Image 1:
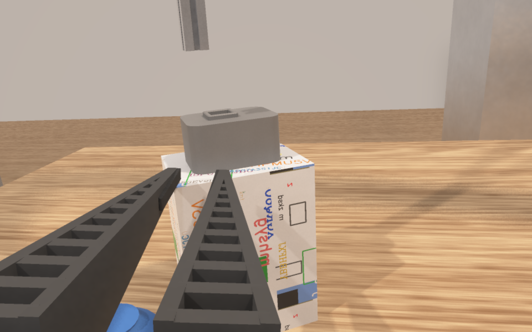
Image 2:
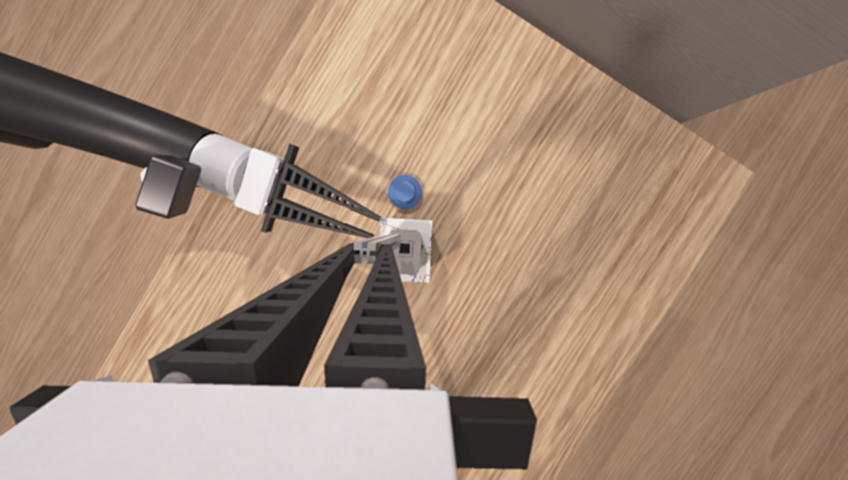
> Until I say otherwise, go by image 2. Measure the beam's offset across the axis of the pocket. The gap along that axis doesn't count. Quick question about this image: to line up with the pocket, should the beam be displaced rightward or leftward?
It should be displaced rightward.

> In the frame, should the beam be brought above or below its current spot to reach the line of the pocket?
Below

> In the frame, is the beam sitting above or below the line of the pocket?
Above

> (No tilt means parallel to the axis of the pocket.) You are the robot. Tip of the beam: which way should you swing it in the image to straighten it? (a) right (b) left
b

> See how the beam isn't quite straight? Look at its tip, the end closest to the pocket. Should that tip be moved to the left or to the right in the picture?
Left
